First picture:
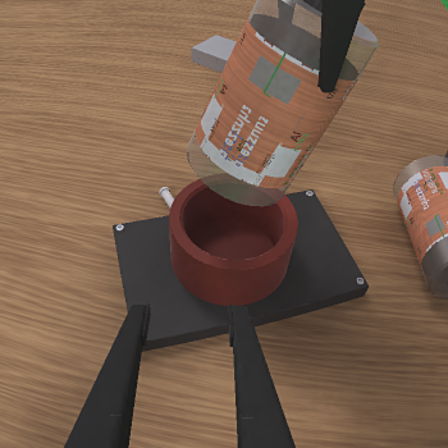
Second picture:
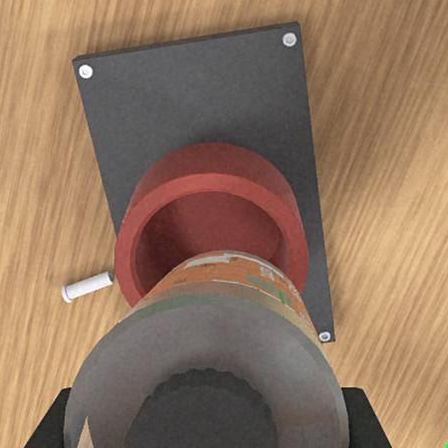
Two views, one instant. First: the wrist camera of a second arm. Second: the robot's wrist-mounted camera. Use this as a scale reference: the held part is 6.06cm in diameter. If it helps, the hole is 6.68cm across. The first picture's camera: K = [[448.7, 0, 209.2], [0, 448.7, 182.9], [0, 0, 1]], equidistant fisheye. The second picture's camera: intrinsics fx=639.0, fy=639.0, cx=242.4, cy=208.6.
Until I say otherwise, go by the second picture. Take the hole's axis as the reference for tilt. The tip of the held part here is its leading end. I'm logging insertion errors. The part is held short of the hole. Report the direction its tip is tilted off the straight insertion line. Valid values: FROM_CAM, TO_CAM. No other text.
FROM_CAM

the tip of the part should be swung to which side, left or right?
left

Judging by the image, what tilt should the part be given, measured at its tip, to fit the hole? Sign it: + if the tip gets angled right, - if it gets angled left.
-2.9°

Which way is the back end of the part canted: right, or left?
It's canted left.

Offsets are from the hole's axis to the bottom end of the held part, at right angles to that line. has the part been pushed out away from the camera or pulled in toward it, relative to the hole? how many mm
pushed out away from the camera, 3.3 mm

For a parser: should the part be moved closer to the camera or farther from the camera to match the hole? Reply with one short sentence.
It should be moved closer to the camera.

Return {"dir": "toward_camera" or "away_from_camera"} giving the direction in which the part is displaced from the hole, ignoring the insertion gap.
{"dir": "away_from_camera"}

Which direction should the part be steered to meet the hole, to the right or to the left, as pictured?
It should be steered to the left.

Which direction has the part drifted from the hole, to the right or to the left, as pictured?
It has drifted to the right.

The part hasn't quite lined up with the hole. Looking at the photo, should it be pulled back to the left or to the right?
It should be pulled back to the left.
